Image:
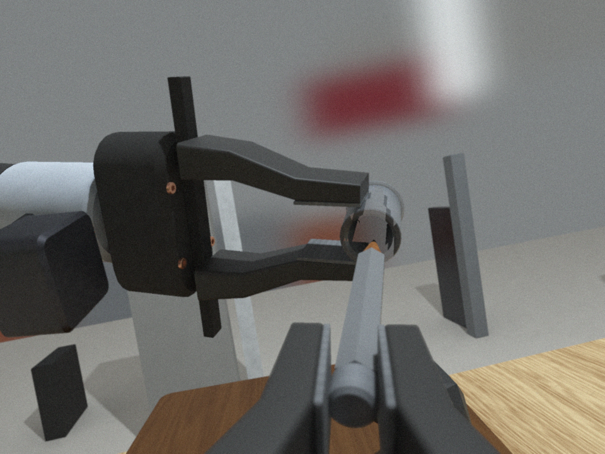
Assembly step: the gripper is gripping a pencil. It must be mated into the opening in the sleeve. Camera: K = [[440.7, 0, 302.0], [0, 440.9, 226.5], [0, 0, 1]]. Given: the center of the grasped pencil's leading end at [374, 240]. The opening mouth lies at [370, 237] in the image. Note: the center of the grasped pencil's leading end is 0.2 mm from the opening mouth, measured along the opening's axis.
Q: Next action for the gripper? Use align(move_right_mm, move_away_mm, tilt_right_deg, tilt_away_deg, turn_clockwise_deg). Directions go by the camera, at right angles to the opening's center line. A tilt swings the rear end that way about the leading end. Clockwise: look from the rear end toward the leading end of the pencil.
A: align(-1.6, -0.9, 0, 0, 0)
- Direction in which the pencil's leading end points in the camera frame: [0.20, -0.33, 0.92]
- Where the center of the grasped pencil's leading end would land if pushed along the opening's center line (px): [374, 240]
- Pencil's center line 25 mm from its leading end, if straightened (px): [370, 269]
